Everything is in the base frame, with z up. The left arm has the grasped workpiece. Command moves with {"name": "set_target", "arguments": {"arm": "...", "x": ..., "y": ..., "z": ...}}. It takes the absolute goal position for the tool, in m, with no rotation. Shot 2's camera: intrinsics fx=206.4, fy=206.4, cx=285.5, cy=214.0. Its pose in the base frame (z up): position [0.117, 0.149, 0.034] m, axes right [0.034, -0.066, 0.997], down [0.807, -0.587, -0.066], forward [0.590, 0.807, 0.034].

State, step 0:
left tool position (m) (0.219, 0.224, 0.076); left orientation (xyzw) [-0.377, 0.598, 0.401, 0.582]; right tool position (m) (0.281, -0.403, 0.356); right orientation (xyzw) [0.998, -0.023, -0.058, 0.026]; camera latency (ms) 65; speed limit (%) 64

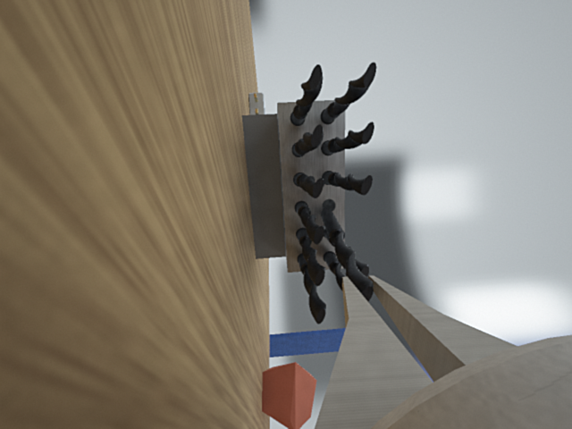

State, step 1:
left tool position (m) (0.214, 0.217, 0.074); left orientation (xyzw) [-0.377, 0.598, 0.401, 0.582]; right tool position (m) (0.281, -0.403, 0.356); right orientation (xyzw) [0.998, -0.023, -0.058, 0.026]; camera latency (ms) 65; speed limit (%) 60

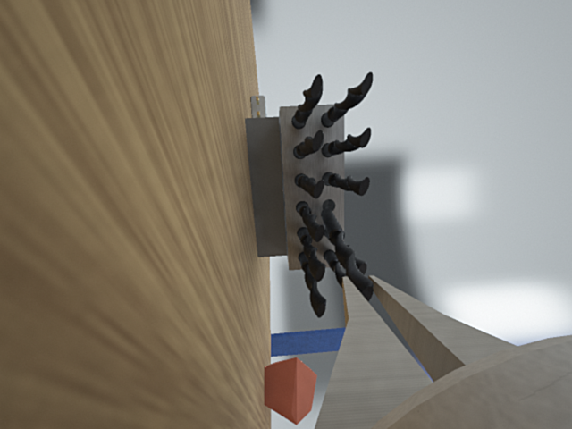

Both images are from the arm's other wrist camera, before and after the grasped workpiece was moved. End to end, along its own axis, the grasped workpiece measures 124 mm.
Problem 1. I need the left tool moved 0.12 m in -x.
{"name": "set_target", "arguments": {"arm": "left", "x": 0.094, "y": 0.217, "z": 0.074}}
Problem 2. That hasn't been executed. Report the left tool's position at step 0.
(0.219, 0.224, 0.076)
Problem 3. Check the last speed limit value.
60%
